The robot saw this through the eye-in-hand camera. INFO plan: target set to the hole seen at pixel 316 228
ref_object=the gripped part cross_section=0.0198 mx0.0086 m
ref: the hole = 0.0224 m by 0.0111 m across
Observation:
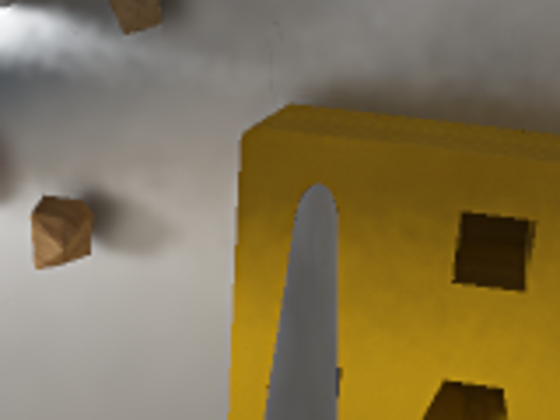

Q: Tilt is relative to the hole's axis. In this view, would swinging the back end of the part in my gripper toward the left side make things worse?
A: No
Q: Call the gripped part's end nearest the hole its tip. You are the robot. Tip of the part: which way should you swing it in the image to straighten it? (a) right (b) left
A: a
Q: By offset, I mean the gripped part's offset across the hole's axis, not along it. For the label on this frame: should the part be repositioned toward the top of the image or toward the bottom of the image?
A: Bottom
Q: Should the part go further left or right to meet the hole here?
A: left
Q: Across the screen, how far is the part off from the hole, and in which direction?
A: 9.1 mm to the right
